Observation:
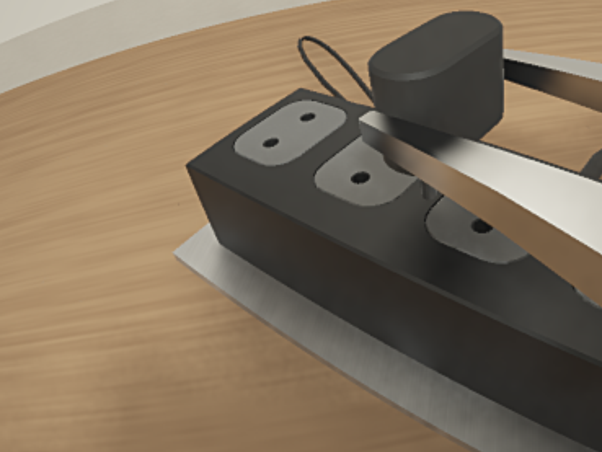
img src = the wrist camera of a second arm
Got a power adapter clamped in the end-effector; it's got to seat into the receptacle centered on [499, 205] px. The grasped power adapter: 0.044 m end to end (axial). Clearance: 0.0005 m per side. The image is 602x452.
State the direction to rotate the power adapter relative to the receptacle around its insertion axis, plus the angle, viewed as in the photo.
counterclockwise, 3°
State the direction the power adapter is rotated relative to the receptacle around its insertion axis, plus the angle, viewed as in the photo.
clockwise, 3°
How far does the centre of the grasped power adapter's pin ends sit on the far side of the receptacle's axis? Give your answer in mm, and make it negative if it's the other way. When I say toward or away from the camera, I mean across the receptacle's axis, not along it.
8.7
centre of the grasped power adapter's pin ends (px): (449, 177)
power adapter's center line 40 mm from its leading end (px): (439, 52)
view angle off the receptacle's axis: 49 degrees
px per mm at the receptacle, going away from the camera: 2.3
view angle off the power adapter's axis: 51 degrees
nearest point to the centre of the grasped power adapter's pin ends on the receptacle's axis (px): (499, 195)
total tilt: 2 degrees
